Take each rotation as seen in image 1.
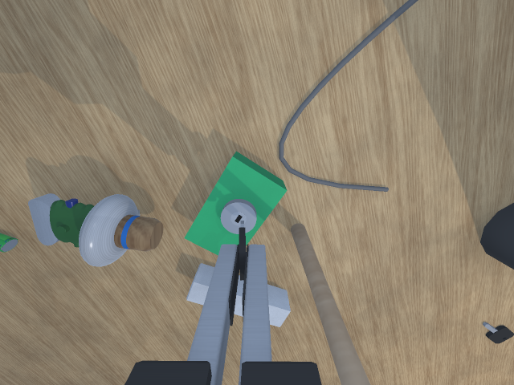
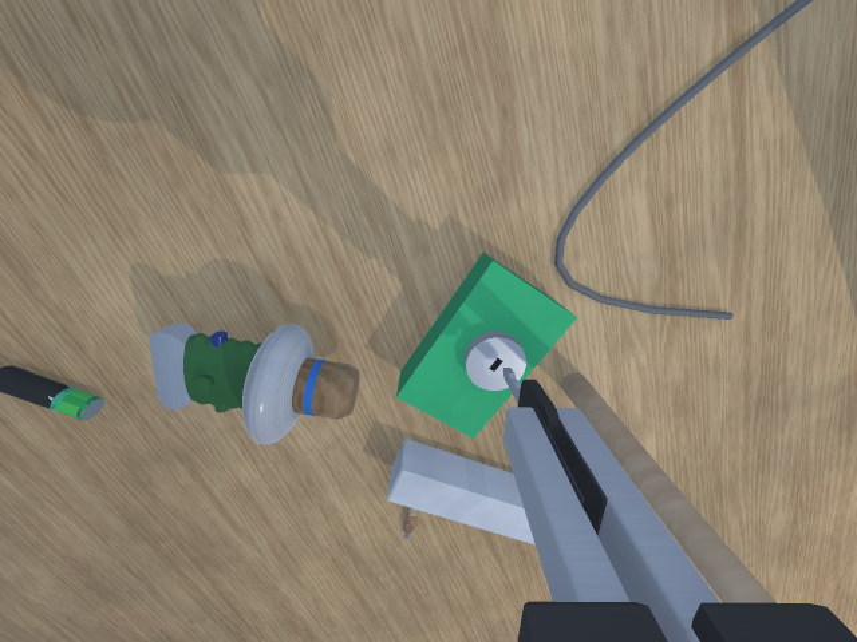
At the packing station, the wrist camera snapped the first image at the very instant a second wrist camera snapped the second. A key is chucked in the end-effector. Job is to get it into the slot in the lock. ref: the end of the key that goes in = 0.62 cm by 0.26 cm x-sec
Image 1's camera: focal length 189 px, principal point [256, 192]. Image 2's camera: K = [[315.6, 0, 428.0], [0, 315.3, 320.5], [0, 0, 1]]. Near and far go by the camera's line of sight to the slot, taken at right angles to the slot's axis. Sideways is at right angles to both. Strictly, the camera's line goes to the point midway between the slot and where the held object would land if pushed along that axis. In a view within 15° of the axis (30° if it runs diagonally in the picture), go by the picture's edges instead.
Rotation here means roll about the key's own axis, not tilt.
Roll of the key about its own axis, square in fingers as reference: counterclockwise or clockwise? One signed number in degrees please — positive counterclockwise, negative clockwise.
0
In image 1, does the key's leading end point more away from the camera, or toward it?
away
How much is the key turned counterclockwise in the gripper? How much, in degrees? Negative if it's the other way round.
0
